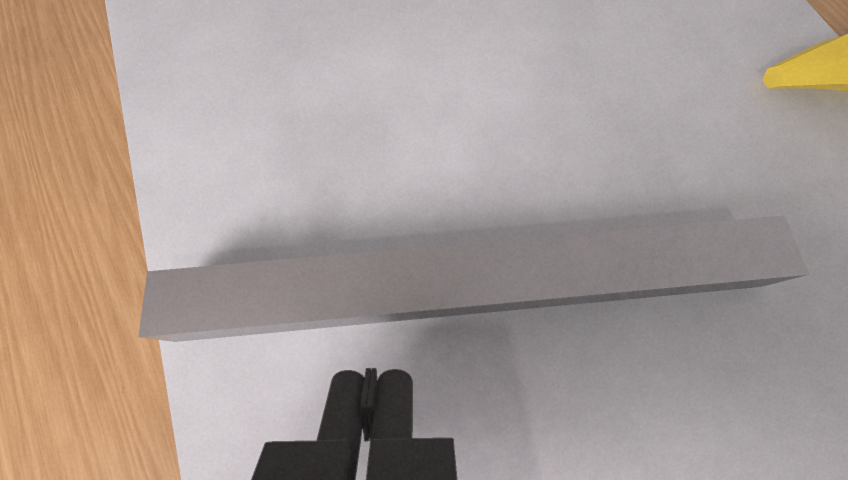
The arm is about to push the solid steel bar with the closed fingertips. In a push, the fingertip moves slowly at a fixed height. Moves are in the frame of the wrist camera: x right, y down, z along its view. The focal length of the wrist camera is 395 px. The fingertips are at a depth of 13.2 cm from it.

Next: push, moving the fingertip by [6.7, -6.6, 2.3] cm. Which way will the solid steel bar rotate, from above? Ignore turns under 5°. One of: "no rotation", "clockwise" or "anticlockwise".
no rotation

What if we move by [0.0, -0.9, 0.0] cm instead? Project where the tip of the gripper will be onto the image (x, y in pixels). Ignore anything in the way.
[373, 357]
